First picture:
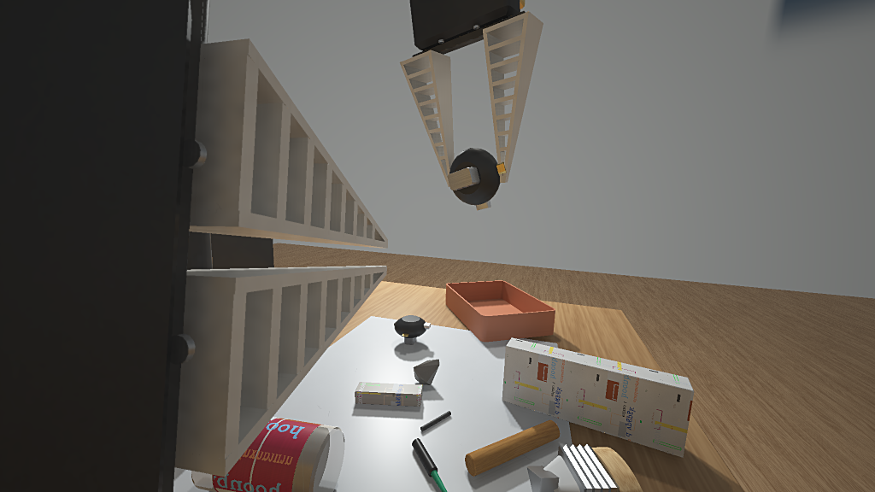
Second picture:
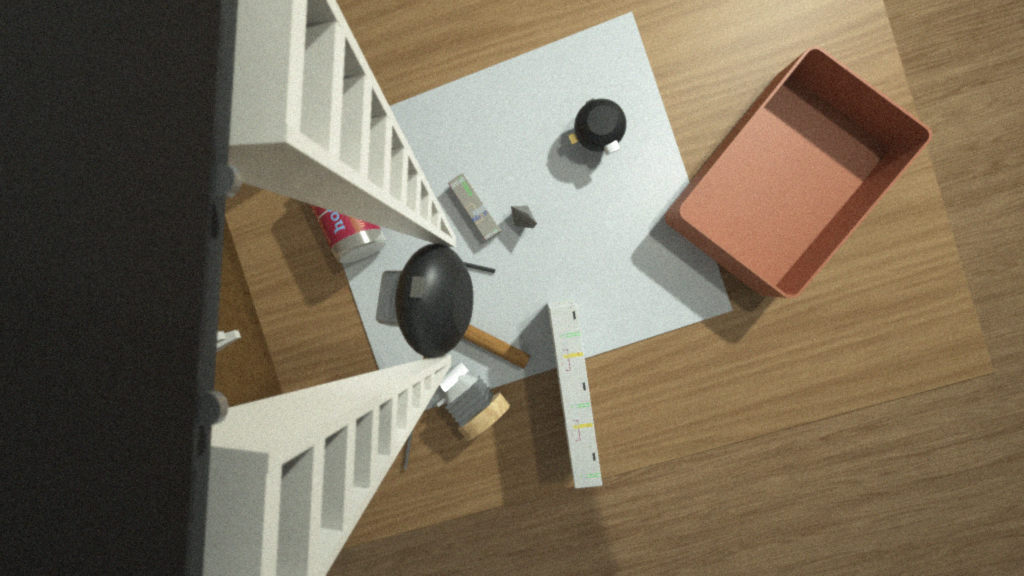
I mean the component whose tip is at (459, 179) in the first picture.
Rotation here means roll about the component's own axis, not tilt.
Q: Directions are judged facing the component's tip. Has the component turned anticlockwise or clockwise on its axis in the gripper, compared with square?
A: Anticlockwise
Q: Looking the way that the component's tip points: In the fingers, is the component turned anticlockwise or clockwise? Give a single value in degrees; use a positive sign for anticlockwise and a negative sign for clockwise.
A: -11
